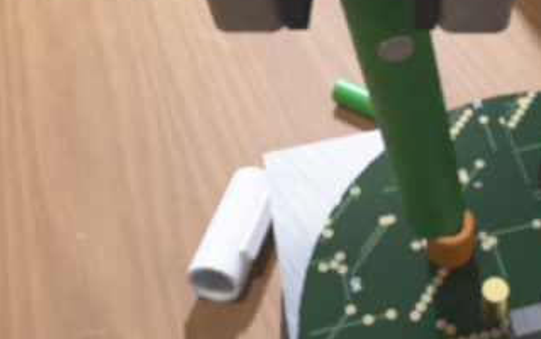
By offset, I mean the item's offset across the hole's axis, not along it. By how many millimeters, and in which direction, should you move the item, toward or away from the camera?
4.1 mm away from the camera
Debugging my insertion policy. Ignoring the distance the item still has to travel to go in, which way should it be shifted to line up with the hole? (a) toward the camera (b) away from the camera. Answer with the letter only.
b
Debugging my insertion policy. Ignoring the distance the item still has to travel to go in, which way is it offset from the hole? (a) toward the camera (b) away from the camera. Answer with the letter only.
a
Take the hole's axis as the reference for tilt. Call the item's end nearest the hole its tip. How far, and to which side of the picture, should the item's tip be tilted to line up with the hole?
7° to the left
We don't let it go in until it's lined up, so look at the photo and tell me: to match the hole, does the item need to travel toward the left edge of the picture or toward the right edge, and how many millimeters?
Toward the right edge, 1.6 mm
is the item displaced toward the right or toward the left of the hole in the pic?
toward the left
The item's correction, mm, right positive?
1.6 mm
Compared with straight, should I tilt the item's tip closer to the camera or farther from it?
Closer to the camera.
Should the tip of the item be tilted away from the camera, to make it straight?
No
